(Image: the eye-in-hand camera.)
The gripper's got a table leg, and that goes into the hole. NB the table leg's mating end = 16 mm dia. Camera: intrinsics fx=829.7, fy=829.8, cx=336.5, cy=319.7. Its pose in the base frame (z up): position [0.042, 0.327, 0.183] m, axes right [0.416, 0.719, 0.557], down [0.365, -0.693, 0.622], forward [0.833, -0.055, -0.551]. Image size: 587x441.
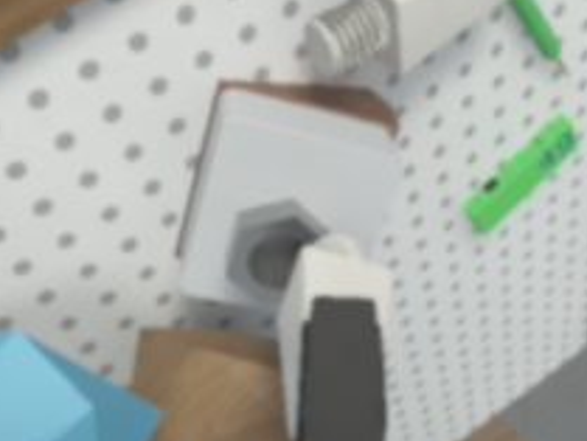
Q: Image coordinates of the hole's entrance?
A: (279, 262)

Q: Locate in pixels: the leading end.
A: (335, 260)

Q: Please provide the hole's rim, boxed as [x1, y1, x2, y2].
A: [247, 235, 311, 289]

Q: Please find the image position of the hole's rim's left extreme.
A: (247, 268)

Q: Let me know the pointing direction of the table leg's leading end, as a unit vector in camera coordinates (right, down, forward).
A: [0.01, -0.57, 0.82]

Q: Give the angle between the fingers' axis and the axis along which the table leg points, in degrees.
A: 3 degrees

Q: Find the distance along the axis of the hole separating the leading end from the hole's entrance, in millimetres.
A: 4.6 mm

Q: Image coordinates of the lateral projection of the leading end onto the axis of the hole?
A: (281, 272)

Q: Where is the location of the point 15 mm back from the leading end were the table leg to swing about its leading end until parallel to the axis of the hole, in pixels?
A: (344, 294)

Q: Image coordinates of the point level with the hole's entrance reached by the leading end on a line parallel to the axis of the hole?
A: (333, 251)

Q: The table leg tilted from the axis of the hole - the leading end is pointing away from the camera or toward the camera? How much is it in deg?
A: Away, 4 degrees

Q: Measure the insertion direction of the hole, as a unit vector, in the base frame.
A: [0.37, 0.28, -0.88]

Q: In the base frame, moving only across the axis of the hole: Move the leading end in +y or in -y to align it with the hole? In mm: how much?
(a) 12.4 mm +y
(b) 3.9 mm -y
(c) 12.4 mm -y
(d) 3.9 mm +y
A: c

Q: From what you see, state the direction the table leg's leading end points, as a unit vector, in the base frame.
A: [0.48, 0.36, -0.80]

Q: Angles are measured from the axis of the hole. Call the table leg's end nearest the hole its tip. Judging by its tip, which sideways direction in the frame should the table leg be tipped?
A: Left

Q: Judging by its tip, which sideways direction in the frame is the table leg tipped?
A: Right

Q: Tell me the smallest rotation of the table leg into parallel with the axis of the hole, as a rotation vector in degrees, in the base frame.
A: [-5, 7, 0]

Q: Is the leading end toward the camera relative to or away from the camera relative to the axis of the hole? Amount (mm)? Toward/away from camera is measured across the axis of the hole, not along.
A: Toward, 0.5 mm

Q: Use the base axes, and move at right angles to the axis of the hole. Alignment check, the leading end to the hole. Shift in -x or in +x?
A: -x
